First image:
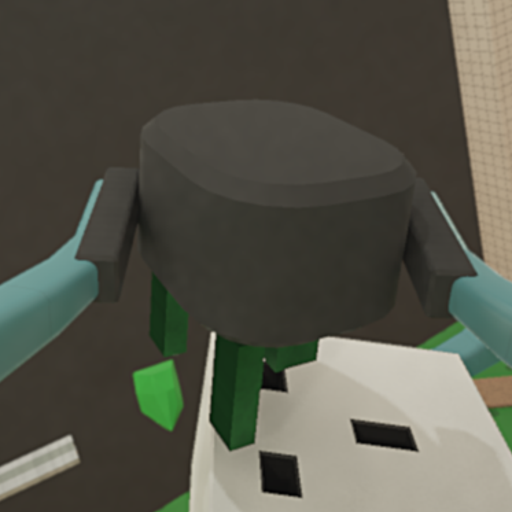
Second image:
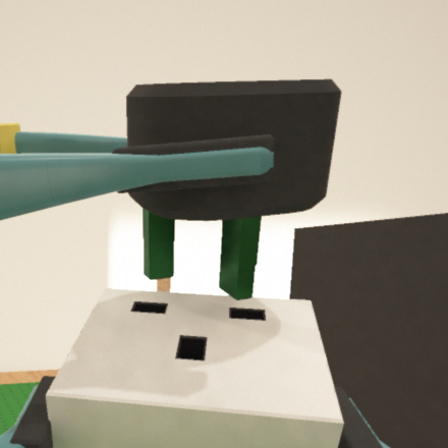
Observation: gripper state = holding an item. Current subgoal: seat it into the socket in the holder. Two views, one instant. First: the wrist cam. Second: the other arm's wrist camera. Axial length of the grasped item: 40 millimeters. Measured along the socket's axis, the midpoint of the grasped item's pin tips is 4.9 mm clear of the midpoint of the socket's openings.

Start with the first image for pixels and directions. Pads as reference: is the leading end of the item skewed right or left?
left
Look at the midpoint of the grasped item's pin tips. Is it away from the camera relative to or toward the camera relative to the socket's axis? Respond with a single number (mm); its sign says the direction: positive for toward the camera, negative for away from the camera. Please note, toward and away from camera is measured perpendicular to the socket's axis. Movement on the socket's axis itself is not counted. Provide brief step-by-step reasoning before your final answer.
The first image: leading end at [249, 372], socket at [335, 428]
The second image: leading end at [219, 283], socket at [194, 330]
Let g be the gap along the axis, d the offset away from the first image's camera, and s the offset to the right in the first image
s ≈ -14.5 mm
In the first image it looks 4.0 mm out along the axis: 0.8 g + 0.6 d + 0.05 s = 4.0
In the second image it looks 4.9 mm across the axis (right is positive): 0.97 d - 0.25 s = 4.9
Solving: g = 4.9 mm, d = 1.3 mm
So: -1.3
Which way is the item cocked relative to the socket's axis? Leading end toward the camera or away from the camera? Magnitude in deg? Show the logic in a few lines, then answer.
If it were straight, the item would be seen about 55° from end-on
It's seen about 53° from end-on
Its tail end leans 55 - 53 = 2° toward the camera, so its leading end points away from the camera
So: away, 2 degrees
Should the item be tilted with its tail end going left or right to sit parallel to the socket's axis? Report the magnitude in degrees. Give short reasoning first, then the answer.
Leading end at [249, 372]
30 mm back along its center line: [266, 199]
If it were straight, that would be at [279, 199]
The difference has a component of 12.0 px left
At about 6.9 px/mm, that's 12.0 / 6.9 = 1.7 mm
Its tail end leans asin(1.7 / 30) = 3° that way, so its leading end points right
So: right, 3 degrees
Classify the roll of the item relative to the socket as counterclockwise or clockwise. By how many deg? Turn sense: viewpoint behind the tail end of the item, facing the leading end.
counterclockwise, 29 degrees
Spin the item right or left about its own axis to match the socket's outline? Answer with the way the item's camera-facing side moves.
left
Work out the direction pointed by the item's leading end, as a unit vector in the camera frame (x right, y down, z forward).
[-0.05, 0.95, 0.32]
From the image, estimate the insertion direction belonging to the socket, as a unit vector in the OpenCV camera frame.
[-0.11, 0.95, 0.30]
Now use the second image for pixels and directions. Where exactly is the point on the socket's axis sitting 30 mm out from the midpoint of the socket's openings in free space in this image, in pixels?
[203, 182]
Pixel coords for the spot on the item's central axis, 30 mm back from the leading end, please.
[227, 139]
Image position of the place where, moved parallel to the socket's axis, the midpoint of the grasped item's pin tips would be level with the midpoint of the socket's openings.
[217, 303]
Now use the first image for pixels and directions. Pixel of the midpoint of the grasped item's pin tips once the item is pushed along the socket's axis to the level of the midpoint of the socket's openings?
[245, 398]
